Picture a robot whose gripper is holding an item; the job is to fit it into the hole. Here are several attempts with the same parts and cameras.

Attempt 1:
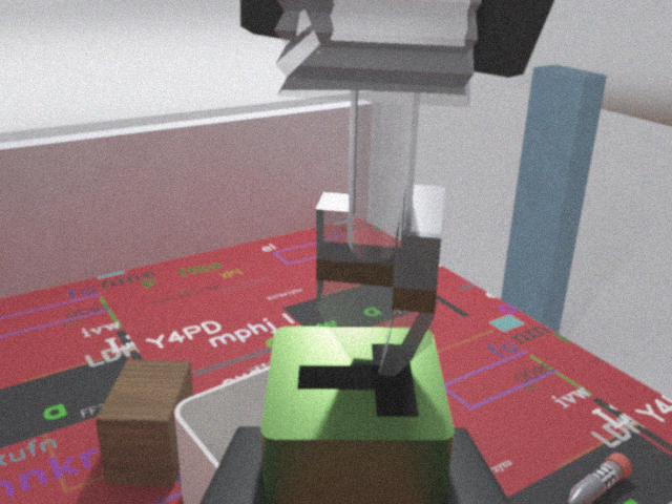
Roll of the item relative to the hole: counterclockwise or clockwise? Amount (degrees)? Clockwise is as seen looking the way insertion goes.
10° clockwise
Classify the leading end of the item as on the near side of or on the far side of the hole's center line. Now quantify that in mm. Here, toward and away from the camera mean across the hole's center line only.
3.9 mm to the far side
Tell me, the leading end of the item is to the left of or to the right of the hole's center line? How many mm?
2.7 mm right
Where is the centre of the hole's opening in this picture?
[355, 377]

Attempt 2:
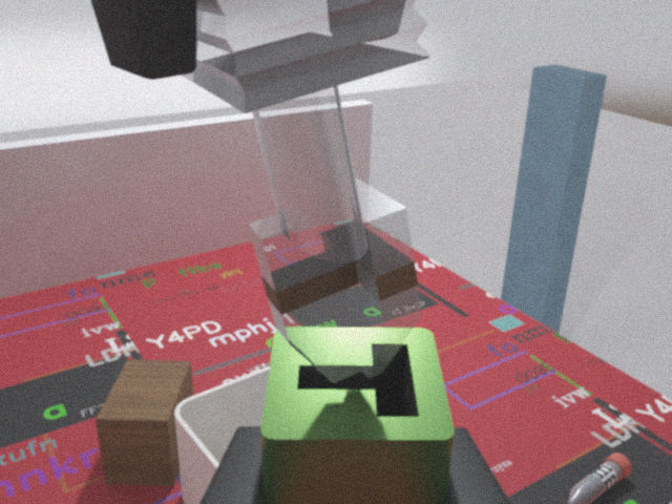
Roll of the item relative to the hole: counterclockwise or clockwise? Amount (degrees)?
25° counterclockwise
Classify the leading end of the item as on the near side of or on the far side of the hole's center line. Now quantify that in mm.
1.7 mm to the near side
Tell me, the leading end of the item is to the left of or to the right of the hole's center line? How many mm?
0.7 mm left
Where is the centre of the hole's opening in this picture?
[355, 377]

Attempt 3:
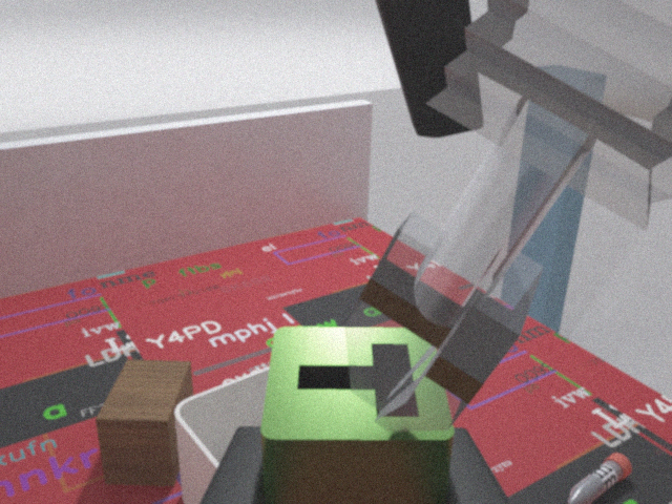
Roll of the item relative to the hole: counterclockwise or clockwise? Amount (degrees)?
24° clockwise
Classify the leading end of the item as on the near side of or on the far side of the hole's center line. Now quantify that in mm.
8.9 mm to the near side
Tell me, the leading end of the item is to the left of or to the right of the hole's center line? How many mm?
2.9 mm right
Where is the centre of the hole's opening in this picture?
[355, 377]

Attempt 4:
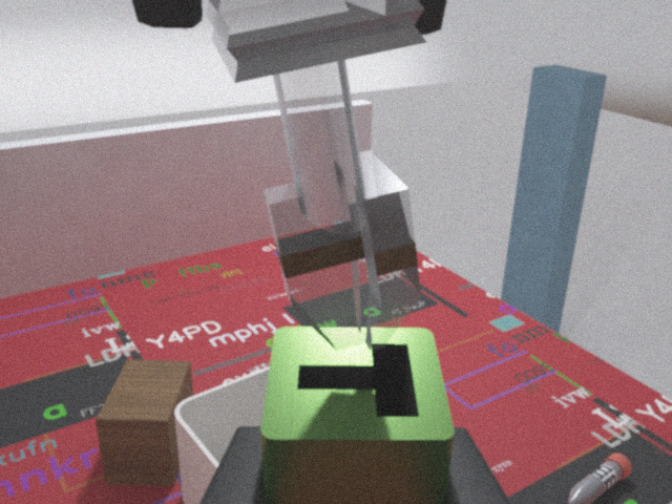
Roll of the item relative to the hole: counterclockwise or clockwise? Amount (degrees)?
14° counterclockwise
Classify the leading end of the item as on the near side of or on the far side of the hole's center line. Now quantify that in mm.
3.3 mm to the far side
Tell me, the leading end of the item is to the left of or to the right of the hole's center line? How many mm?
0.1 mm left
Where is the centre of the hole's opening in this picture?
[355, 377]

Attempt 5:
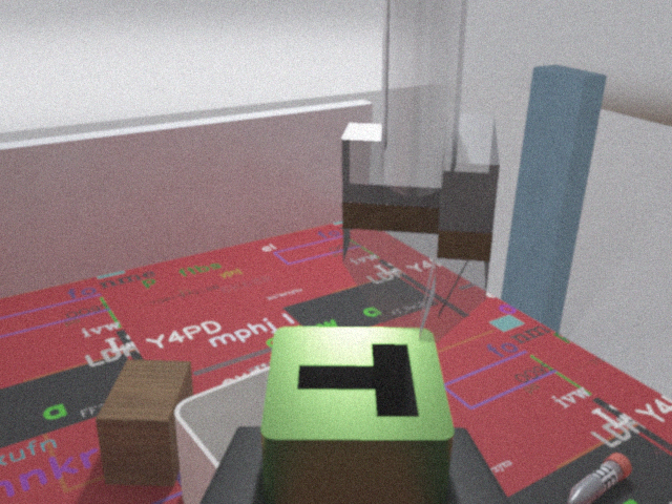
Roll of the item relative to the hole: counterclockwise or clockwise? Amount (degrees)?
10° clockwise
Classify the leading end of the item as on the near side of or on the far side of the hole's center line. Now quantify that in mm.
6.3 mm to the near side
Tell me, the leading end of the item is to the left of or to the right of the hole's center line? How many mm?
7.2 mm right
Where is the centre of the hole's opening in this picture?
[355, 377]

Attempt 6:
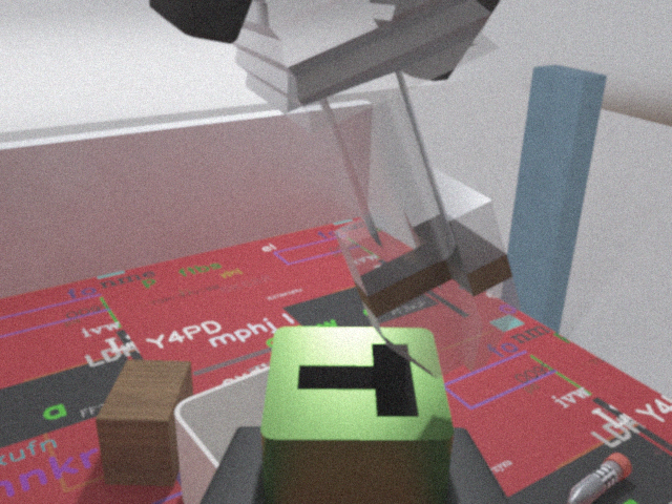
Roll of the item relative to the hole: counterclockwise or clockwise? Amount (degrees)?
19° counterclockwise
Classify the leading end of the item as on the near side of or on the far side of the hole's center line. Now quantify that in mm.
0.4 mm to the near side
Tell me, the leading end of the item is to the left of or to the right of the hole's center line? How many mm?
13.9 mm right
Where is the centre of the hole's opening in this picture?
[355, 377]

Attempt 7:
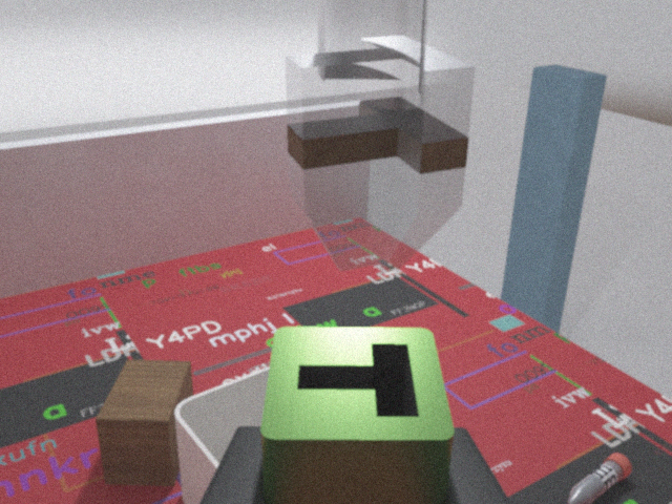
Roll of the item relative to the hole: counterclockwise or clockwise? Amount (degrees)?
21° counterclockwise
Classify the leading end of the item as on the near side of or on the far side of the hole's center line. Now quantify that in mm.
5.2 mm to the near side
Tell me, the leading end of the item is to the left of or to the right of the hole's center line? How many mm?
0.5 mm right
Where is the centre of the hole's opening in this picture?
[355, 377]

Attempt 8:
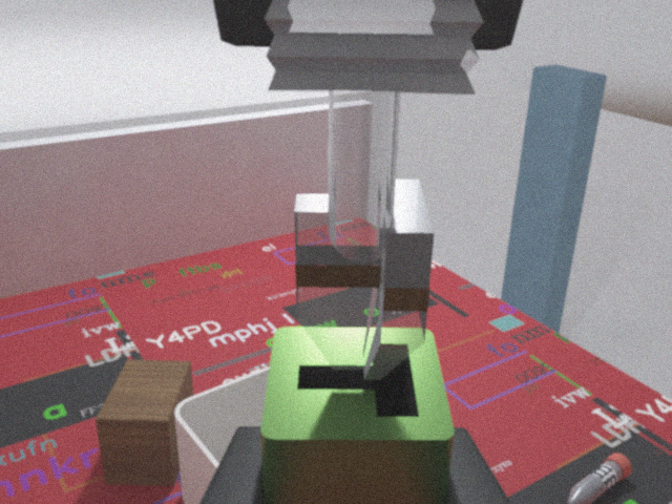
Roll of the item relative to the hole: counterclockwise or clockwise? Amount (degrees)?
0°
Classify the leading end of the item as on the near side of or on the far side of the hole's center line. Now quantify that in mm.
0.0 mm
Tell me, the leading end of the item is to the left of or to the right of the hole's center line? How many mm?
0.0 mm
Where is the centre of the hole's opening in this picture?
[355, 377]
